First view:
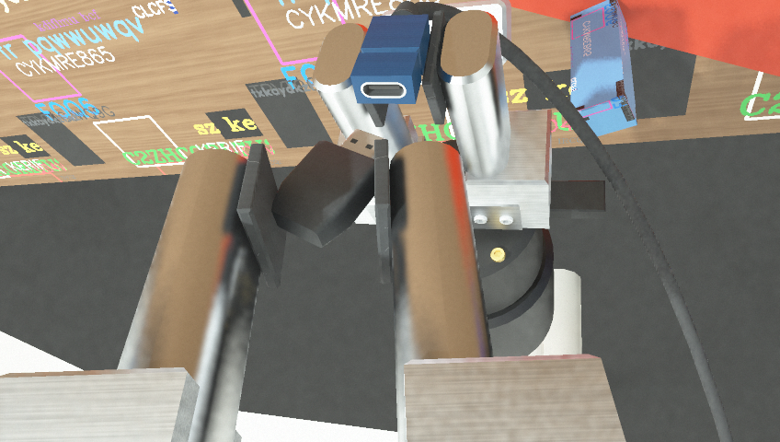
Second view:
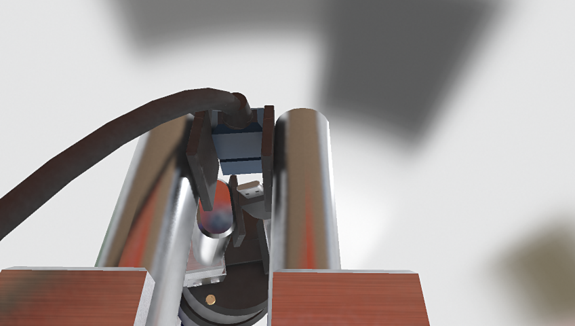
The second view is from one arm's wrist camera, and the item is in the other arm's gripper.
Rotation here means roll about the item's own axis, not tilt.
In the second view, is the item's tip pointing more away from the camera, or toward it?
toward
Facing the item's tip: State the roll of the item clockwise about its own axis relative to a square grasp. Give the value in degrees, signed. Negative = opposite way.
+8
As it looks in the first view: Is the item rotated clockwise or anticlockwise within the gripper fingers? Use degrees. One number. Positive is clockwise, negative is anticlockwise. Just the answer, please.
-8
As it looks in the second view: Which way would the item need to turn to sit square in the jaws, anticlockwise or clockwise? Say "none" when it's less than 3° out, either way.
anticlockwise
